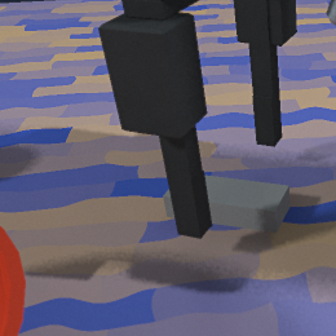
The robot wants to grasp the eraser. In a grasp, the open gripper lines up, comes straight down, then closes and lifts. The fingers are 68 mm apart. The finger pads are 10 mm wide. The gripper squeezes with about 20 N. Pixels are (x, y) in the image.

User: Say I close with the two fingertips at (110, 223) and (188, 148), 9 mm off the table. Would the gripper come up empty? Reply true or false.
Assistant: true
